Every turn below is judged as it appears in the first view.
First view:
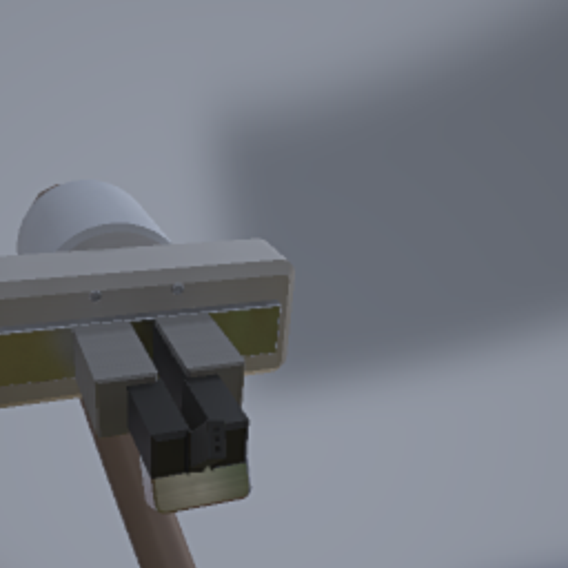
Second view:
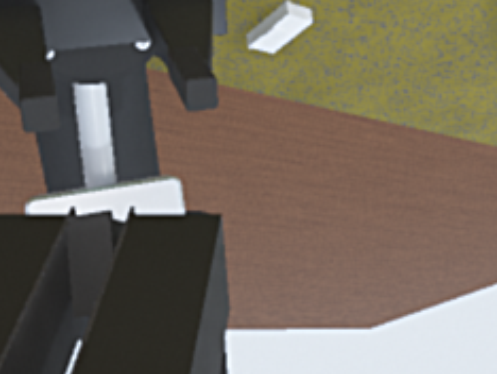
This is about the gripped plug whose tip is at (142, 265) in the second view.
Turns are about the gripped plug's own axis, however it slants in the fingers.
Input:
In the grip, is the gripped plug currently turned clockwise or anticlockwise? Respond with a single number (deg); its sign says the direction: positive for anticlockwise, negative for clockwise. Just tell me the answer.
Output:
-9
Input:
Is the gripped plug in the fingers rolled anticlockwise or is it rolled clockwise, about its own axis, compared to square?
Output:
Clockwise
